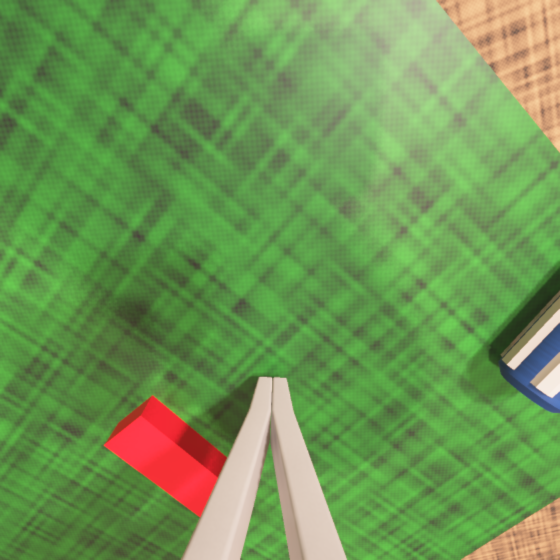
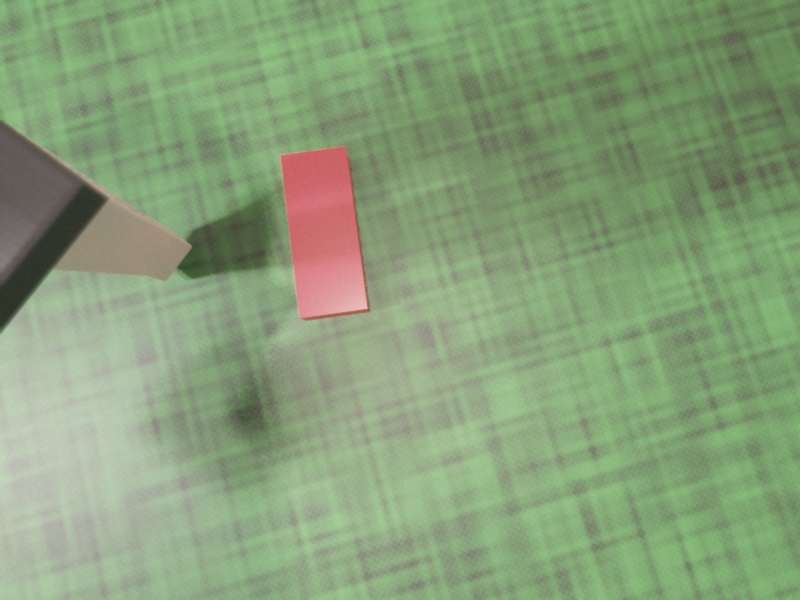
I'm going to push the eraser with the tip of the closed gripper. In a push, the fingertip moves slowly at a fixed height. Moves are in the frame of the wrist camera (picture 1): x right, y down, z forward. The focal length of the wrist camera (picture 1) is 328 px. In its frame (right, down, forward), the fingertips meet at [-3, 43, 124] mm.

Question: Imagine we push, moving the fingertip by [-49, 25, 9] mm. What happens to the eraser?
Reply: It slides, and turns counterclockwise by about 40° (seen from above).

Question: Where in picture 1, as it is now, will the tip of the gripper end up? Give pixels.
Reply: [151, 448]

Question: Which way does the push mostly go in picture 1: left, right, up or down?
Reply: left

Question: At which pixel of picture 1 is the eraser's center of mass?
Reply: [178, 458]

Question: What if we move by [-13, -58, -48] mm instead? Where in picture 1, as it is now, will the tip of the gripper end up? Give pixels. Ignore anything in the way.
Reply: [211, 213]
